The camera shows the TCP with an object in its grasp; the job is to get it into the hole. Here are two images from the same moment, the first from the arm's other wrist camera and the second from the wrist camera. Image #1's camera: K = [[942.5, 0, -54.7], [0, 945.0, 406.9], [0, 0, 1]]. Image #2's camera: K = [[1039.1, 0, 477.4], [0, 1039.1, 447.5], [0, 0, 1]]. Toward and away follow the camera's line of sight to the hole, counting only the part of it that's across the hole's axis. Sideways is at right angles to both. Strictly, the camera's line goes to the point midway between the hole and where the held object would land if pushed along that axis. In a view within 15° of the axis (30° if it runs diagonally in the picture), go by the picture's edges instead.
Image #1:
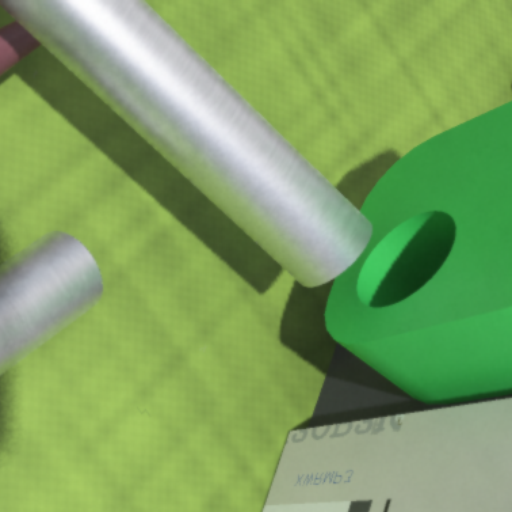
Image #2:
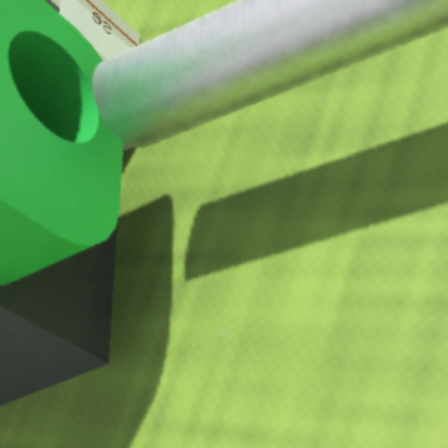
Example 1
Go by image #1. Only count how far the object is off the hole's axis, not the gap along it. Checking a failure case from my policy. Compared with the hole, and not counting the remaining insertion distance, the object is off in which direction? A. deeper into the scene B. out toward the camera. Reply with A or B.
A
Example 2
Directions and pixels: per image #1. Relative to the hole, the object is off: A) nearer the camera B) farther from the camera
B
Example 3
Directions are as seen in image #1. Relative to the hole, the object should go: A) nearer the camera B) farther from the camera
A
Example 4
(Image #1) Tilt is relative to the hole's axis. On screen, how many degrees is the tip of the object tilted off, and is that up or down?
5°, down
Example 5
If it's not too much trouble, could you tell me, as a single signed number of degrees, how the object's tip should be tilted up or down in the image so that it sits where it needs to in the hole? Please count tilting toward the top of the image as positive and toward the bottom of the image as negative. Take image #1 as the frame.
+5°
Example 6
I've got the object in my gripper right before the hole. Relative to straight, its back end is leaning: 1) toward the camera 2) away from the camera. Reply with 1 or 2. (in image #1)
2
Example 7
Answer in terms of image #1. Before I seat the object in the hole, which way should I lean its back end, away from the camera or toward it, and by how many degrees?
Toward the camera, by 3 degrees.
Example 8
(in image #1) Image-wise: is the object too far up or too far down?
Too far down
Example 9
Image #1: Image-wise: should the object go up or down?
Up
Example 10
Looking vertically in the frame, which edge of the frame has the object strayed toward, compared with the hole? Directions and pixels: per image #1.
The bottom edge
